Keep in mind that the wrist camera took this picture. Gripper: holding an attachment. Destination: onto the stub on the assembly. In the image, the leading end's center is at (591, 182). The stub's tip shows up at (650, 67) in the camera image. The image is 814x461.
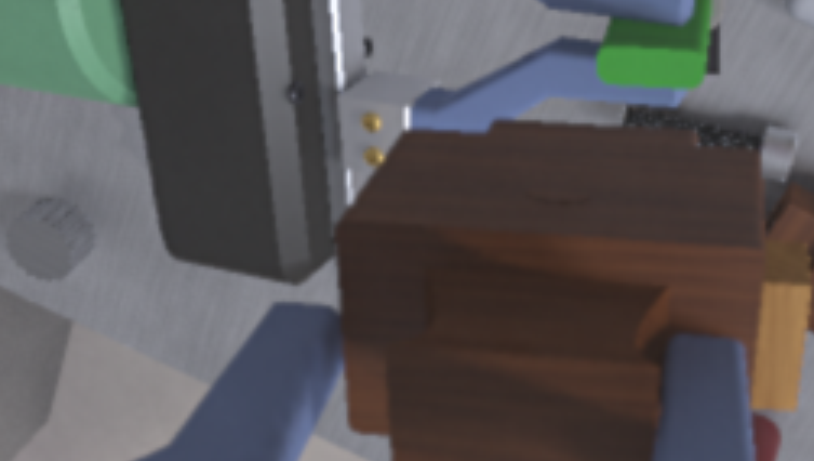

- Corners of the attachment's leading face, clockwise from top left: (490, 117), (698, 129), (690, 246), (490, 232)
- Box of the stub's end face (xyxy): [595, 45, 706, 90]
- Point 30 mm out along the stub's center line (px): (636, 132)
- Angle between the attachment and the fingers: 6°
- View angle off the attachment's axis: 23°
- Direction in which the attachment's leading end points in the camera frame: [0.13, -0.45, 0.88]
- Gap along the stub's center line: 45 mm
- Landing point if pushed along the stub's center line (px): (619, 77)
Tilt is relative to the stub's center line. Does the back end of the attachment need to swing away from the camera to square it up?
Yes
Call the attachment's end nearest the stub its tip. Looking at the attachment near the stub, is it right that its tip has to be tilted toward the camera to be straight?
Yes
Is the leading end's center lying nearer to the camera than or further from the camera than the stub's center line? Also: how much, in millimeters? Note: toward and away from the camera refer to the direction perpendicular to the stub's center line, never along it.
3 mm further
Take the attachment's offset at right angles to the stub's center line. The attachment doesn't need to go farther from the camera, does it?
No, it doesn't.
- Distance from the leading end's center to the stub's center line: 6 mm
